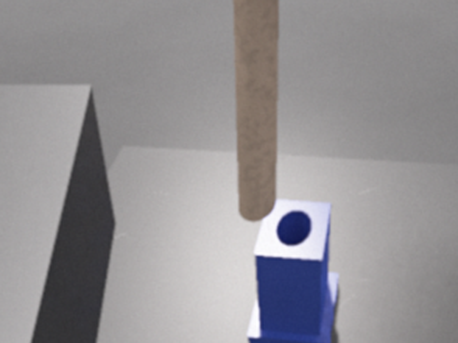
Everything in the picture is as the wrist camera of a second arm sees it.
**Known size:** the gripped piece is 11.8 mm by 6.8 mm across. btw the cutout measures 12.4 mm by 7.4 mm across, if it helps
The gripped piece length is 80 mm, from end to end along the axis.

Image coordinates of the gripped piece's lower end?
(257, 204)
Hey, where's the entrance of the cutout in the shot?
(294, 227)
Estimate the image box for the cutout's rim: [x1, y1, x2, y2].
[275, 209, 312, 247]
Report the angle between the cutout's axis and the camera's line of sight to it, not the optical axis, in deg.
51.9 deg
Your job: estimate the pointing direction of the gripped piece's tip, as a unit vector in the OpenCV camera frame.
[0.02, 0.81, 0.58]
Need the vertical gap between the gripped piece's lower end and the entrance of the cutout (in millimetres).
11.0 mm
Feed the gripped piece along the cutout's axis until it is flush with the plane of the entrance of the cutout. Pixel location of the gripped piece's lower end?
(259, 250)
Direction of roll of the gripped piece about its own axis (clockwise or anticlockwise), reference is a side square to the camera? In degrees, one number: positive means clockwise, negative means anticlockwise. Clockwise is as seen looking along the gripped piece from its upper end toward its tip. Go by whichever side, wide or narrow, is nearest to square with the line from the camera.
10.9
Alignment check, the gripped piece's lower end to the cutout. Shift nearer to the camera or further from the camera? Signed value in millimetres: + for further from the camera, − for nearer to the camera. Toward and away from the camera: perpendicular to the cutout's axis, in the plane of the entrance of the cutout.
6.7
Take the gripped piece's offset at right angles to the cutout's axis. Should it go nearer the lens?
No
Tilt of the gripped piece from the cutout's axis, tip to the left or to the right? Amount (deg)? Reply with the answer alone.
left, 2.1 deg
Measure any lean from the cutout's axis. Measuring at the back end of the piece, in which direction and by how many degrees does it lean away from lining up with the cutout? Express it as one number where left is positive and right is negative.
-2.1°
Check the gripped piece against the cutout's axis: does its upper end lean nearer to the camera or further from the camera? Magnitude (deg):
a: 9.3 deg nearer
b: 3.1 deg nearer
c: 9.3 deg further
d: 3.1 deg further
d
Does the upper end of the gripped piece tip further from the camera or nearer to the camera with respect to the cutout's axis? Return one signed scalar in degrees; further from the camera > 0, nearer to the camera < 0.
3.1
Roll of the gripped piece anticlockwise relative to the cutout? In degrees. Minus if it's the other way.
-0.6
